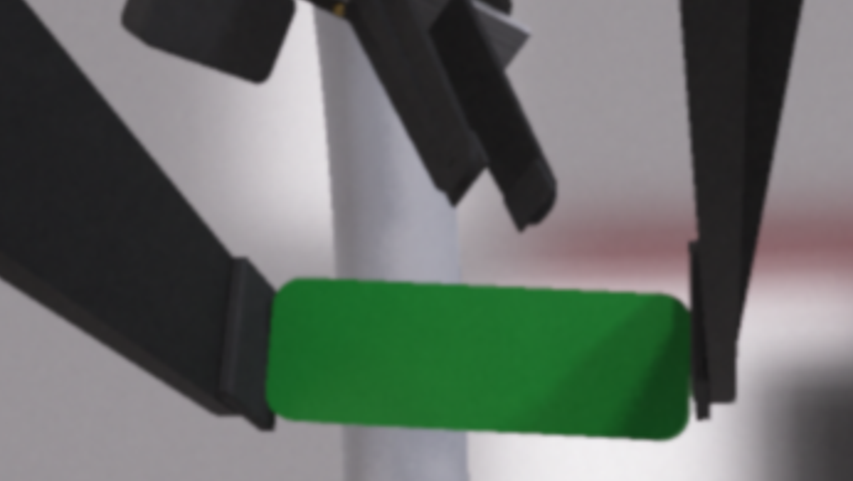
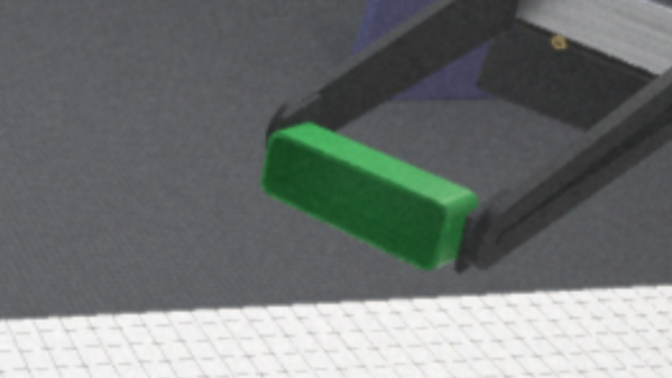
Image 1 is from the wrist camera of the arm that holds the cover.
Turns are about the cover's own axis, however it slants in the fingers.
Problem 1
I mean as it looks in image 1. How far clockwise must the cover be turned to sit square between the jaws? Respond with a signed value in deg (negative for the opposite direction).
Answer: -5
